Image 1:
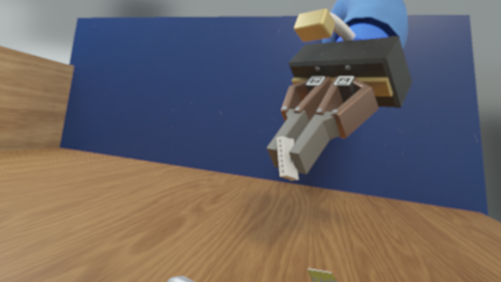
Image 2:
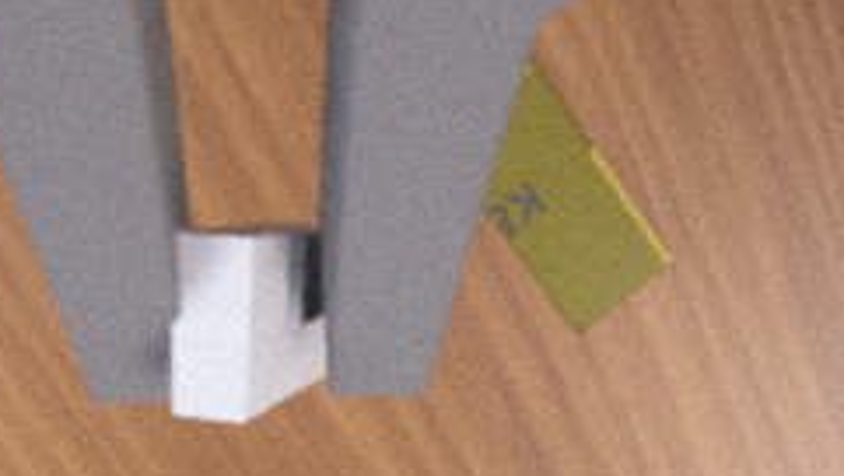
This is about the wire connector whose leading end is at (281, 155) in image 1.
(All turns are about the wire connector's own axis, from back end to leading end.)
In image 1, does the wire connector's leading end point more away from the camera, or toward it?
Toward
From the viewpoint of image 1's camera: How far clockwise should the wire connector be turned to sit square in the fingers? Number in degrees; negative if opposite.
17
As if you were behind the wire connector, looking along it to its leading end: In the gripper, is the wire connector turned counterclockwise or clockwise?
Clockwise
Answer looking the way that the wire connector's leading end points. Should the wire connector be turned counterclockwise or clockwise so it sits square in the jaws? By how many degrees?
Counterclockwise, 17 degrees
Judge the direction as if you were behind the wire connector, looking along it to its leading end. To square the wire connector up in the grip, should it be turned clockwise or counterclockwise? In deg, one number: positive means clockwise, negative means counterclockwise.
-17
